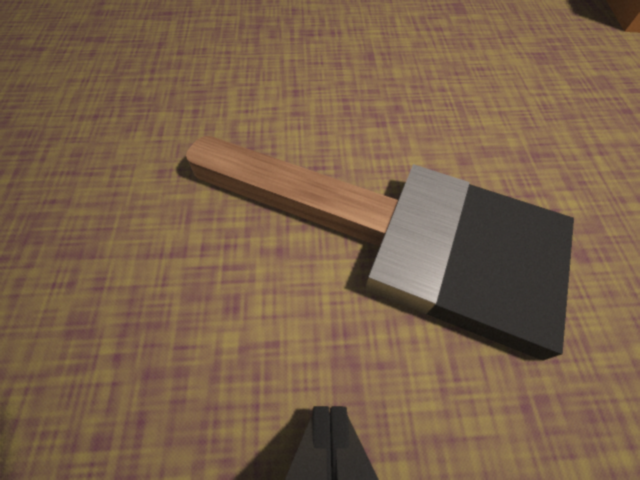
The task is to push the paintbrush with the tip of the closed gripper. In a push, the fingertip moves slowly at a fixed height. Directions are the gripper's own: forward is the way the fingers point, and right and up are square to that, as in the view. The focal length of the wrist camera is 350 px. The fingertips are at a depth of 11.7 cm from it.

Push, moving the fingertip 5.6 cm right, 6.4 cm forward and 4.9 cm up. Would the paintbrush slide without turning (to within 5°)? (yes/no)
no

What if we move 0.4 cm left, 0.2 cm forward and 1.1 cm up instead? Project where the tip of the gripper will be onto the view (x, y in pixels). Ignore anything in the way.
[318, 386]
